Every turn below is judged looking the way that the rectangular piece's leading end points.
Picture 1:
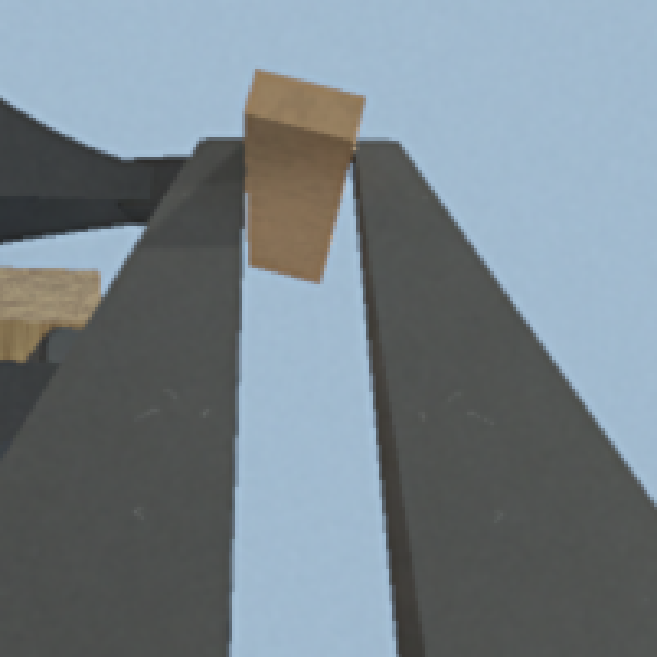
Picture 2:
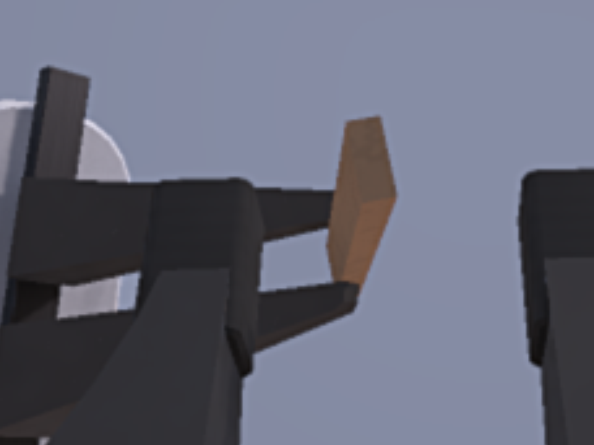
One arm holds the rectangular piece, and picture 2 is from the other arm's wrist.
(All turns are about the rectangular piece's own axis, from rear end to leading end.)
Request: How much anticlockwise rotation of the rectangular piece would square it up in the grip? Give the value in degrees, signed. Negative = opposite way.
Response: 14.1
